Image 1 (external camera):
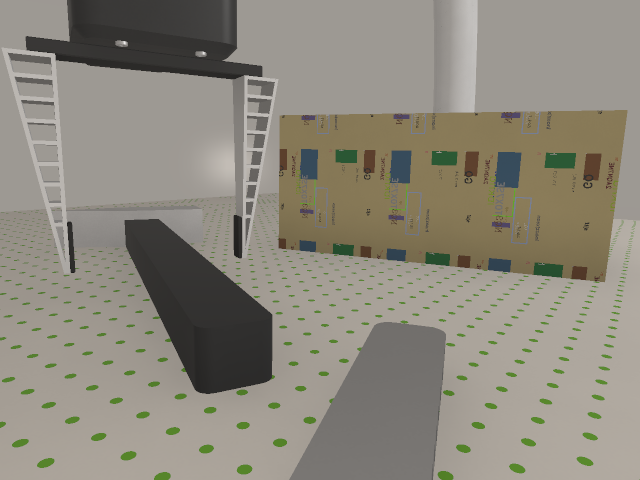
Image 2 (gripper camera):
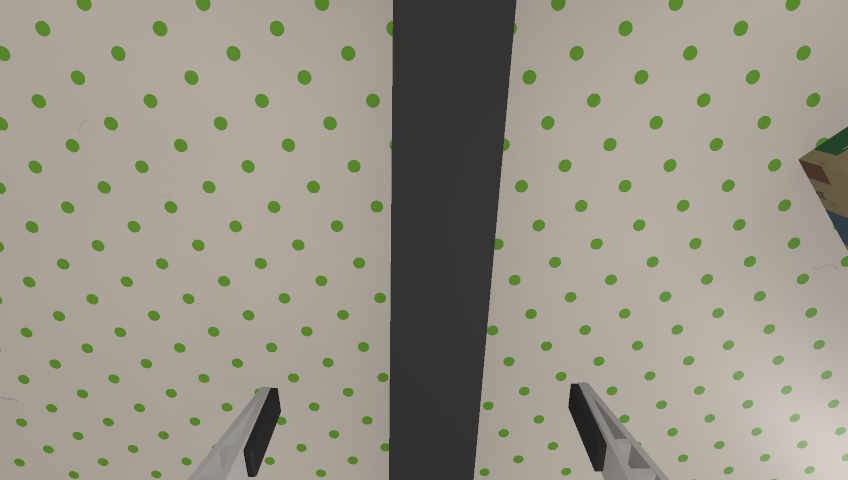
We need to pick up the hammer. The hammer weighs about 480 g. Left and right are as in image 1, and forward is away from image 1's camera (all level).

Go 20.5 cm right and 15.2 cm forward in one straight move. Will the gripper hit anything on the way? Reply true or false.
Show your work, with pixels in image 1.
Path of the gripper's tip: (162, 263) to (465, 229)
Height above the table: 1.0 cm to 1.0 cm
After 3.1 cm, a finger hits the hammer at (143, 247).
Answer: true
